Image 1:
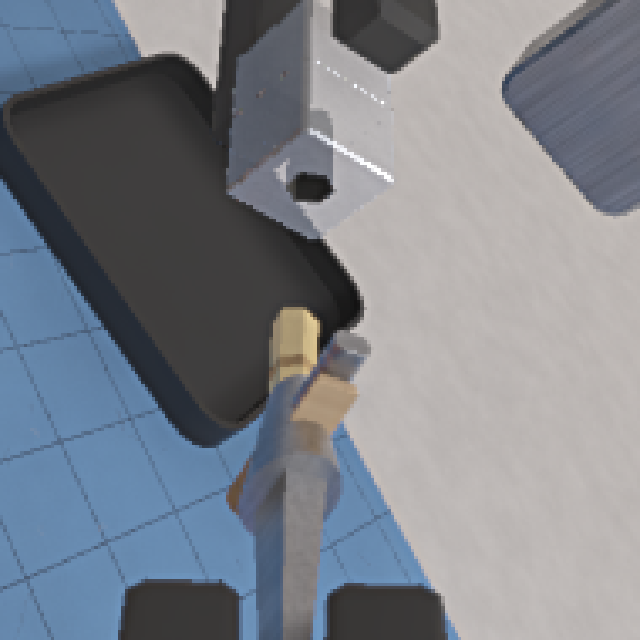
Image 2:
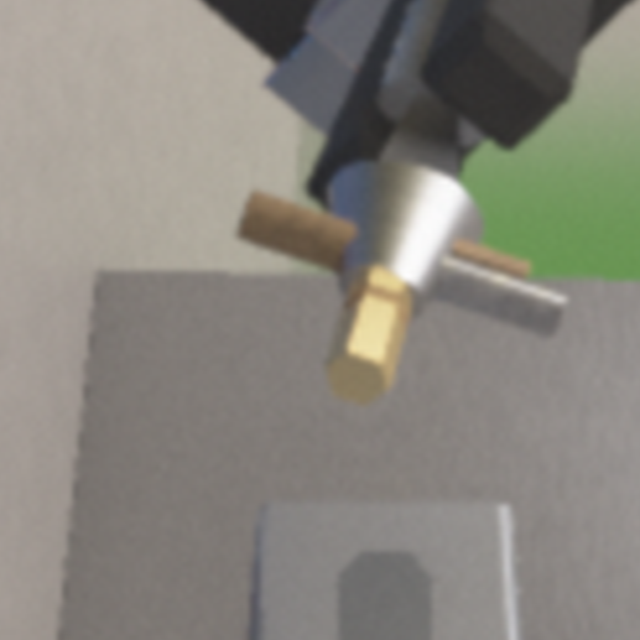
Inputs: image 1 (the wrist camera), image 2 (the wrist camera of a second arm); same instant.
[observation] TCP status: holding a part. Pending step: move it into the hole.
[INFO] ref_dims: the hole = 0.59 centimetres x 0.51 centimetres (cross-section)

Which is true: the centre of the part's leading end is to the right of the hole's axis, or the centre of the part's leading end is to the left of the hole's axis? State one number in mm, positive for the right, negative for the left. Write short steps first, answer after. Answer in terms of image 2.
Leading end at (356, 379), hole at (385, 581)
Gap along the axis ≈ 18.7 mm
Pushed straight in, it lands at (352, 583)
Its miss has a component of 32.3 px to the left
Scale that way ≈ 15.6 px/mm
Offset = 32.3 / 15.6 = 2.1 mm
Answer: -2.1
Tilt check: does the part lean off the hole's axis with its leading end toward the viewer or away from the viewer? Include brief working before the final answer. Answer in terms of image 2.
Leading end at (356, 379)
30 mm back along its center line: (415, 178)
If it were straight, that would be at (361, 137)
The difference has a component of 36.2 px away from the viewer
At about 9.27 px/mm, that's 36.2 / 9.27 = 3.9 mm
Its back end leans asin(3.9 / 30) = 7° that way, so its leading end points toward the viewer
Answer: Toward
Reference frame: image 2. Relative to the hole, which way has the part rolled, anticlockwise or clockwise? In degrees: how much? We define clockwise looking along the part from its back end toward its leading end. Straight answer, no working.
16 degrees anticlockwise
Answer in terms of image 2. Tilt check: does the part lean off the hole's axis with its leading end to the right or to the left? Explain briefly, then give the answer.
Leading end at (356, 379)
30 mm back along its center line: (415, 178)
If it were straight, that would be at (361, 137)
The difference has a component of 54.8 px to the right
At about 11.46 px/mm, that's 54.8 / 11.46 = 4.8 mm
Its back end leans asin(4.8 / 30) = 9° that way, so its leading end points to the left
Answer: Left
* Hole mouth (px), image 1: (310, 188)
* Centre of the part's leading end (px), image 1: (295, 321)
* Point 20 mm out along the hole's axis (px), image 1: (307, 324)
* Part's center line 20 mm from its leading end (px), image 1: (290, 462)
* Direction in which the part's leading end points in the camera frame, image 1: [0.04, -0.54, 0.84]
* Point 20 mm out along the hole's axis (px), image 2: (385, 365)
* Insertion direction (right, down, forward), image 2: [0.00, 0.51, -0.86]
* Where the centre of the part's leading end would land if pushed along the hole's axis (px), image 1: (298, 196)
